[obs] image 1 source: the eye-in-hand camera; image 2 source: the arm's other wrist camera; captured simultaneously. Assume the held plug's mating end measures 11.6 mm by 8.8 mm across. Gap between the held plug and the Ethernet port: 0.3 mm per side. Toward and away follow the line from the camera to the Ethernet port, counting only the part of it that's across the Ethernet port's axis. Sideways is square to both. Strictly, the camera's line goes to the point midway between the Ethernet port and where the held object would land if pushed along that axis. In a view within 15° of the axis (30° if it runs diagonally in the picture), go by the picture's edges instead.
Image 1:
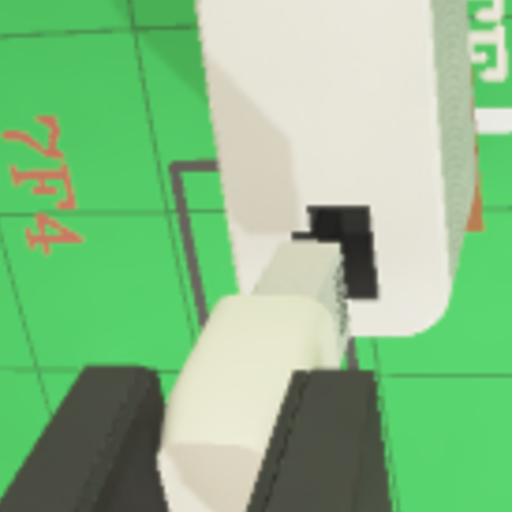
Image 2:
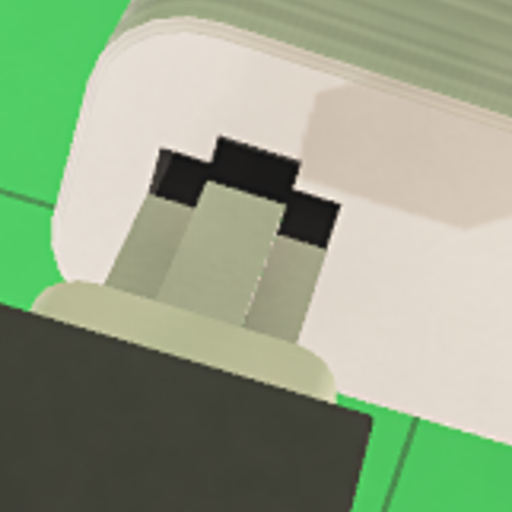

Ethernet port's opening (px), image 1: (343, 253)
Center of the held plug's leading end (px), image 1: (316, 287)
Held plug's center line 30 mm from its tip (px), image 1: (243, 462)
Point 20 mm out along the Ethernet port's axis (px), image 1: (306, 355)
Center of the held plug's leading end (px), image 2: (225, 262)
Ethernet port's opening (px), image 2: (238, 219)
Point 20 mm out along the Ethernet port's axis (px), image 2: (170, 391)
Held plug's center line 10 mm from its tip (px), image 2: (192, 347)
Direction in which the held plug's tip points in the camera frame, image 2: [-0.01, -0.48, 0.88]
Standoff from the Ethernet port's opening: 7.6 mm
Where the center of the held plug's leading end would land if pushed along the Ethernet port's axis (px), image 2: (249, 202)
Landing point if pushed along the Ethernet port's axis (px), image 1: (330, 251)
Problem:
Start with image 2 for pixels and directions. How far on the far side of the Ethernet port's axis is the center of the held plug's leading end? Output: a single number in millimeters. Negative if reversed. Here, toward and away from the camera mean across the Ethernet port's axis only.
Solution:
-1.6
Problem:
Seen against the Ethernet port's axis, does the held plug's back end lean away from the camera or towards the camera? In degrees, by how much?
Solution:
Towards, 1°
